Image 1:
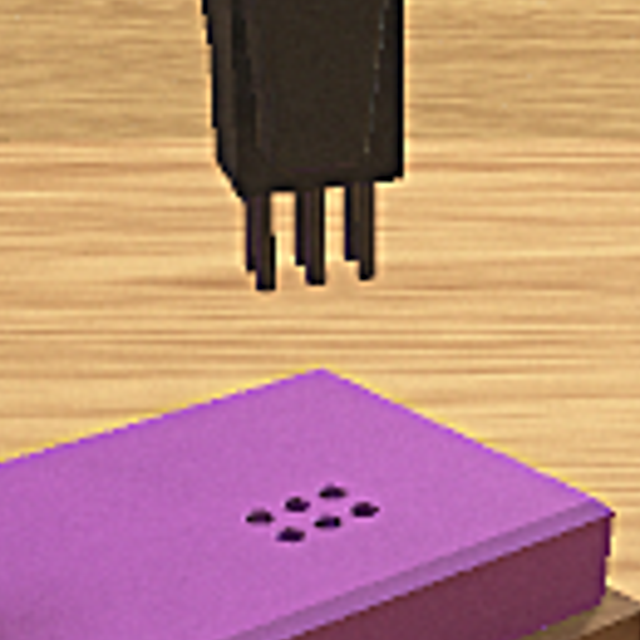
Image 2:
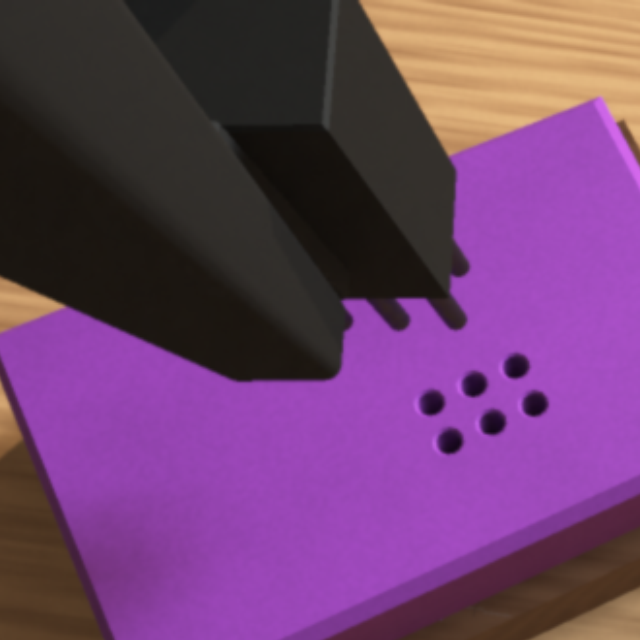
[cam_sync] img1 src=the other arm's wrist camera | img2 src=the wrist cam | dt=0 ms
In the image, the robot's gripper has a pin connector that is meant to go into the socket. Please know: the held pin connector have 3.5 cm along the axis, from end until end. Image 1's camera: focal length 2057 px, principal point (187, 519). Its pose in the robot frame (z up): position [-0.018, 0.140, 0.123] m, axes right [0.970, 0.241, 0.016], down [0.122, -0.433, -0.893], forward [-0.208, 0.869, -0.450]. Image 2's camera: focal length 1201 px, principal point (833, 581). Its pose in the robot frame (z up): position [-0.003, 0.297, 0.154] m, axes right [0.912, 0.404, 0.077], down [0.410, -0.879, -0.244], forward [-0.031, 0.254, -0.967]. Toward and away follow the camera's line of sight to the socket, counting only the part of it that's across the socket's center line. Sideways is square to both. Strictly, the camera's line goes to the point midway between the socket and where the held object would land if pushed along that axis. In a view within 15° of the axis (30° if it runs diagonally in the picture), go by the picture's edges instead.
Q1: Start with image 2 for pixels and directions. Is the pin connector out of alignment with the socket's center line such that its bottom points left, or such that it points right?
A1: right
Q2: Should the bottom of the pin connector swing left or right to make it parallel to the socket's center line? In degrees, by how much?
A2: 5° left
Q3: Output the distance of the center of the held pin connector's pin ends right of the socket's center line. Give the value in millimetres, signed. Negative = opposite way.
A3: -1.7
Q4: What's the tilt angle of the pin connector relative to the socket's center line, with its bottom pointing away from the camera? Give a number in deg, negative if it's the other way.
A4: 0
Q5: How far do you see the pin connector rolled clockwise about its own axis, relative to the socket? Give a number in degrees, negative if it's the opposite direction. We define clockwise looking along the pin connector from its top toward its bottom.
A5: 27
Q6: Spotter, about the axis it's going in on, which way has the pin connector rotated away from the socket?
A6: Clockwise
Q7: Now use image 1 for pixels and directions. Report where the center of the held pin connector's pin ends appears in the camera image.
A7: (310, 272)
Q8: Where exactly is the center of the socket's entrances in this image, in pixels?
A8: (311, 513)
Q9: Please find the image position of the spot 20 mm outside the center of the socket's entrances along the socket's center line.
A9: (319, 337)
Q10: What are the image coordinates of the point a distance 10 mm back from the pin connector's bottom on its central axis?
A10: (308, 177)
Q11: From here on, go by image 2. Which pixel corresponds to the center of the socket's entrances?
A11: (481, 403)
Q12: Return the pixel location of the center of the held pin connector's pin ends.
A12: (400, 294)
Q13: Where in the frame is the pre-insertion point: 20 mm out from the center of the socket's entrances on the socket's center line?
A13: (438, 322)
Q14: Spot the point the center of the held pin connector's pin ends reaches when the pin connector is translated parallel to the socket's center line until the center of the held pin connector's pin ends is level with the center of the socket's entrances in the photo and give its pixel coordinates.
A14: (467, 410)
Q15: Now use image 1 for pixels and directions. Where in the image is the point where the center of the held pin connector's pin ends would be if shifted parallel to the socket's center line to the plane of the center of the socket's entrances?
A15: (299, 518)
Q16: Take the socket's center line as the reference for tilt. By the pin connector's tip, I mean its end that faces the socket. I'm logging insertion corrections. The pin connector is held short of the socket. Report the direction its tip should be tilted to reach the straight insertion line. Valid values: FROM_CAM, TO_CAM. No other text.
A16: TO_CAM
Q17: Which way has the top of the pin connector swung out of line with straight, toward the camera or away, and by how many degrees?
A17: Toward the camera, 4°
